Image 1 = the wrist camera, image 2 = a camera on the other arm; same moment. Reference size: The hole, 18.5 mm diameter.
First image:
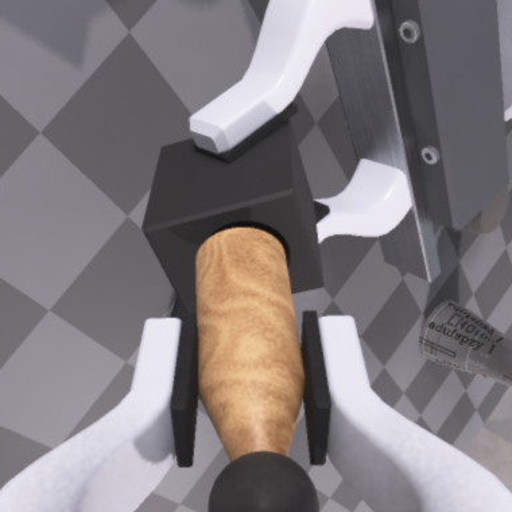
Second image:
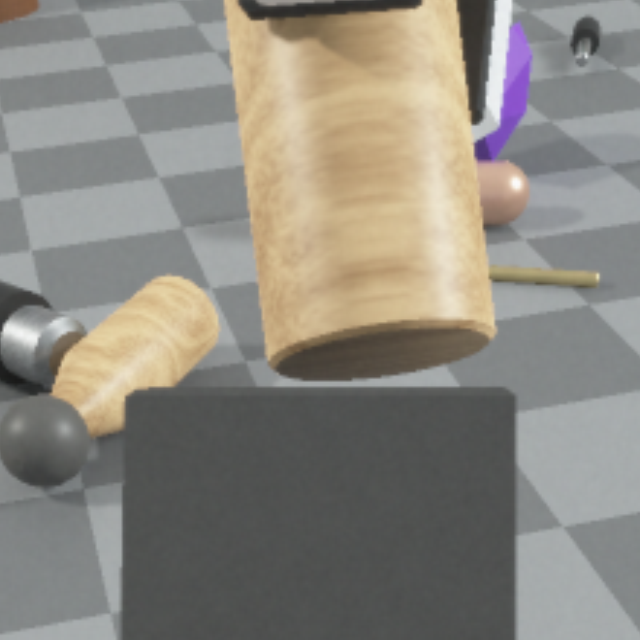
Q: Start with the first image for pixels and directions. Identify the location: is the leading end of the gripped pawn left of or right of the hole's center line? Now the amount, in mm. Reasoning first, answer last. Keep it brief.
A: Leading end at (240, 259), hole at (246, 257)
Gap along the axis ≈ 5.5 mm
Pushed straight in, it lands at (241, 242)
Its miss has a component of 6.1 px left
Scale that way ≈ 4.81 px/mm
Offset = 6.1 / 4.81 = 1.3 mm
Final answer: 1.3 mm left

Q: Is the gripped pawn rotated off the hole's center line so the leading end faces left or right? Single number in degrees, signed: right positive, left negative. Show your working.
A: Leading end at (240, 259)
50 mm back along its center line: (263, 503)
If it were straight, that would be at (232, 486)
The difference has a component of 31.7 px right
At about 7.11 px/mm, that's 31.7 / 7.11 = 4.5 mm
Its tail end leans asin(4.5 / 50) = 5° that way, so its leading end points left
Final answer: -5

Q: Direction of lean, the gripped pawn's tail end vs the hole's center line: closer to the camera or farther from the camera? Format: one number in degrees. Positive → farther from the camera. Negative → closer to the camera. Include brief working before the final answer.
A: If it were straight, the gripped pawn would be seen about 39° from end-on
It's seen about 45° from end-on
Its tail end leans 45 - 39 = 6° farther from the camera, so its leading end points closer to the camera
Final answer: 6

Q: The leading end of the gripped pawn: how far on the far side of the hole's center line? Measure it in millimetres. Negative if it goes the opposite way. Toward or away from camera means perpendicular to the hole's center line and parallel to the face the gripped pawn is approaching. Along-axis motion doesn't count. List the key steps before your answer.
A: The first image: leading end at (240, 259), hole at (246, 257)
The second image: leading end at (381, 356), hole at (330, 426)
Let g be the gap along the axis, d the offset away from the first image's camera, and s the offset to the right in the first image
s ≈ -1.3 mm
In the first image it looks 0.5 mm out along the axis: 0.62 g + 0.78 d + 0.01 s = 0.5
In the second image it looks 5.4 mm out along the axis: 0.98 g - 0.07 d + 0.19 s = 5.4
Solving: g = 5.5 mm, d = -3.7 mm
Final answer: -3.7
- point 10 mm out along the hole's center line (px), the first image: (245, 288)
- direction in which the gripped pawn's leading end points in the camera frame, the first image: [-0.08, -0.74, 0.66]
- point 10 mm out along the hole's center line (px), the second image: (332, 299)
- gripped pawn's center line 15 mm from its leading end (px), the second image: (358, 165)
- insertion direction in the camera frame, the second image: [-0.01, 1.00, -0.04]
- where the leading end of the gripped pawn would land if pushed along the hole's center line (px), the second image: (381, 426)

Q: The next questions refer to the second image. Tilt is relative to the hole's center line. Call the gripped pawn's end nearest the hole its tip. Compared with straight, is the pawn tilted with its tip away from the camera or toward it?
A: It's tilted with its tip away from the camera.

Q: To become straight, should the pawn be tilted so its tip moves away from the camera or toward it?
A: It should be tilted so its tip moves toward the camera.
